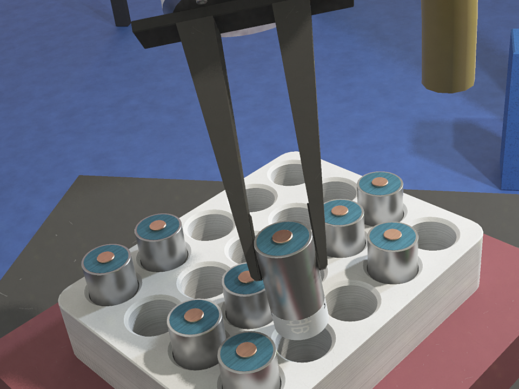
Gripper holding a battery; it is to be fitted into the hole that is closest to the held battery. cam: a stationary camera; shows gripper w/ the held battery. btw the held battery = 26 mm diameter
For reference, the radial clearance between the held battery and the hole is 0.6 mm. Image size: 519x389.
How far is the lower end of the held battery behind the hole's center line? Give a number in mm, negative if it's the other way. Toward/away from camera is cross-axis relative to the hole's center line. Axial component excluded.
1.9
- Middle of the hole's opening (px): [303, 338]
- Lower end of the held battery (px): [301, 320]
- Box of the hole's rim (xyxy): [275, 319, 331, 359]
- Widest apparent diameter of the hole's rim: 57 px
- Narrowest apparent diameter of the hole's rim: 40 px
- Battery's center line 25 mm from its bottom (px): [292, 280]
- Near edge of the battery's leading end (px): [303, 340]
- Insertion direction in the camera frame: [0.09, 0.83, 0.55]
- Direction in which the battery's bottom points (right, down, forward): [0.19, 0.81, 0.56]
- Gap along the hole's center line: 9.9 mm
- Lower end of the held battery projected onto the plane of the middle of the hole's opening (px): [302, 335]
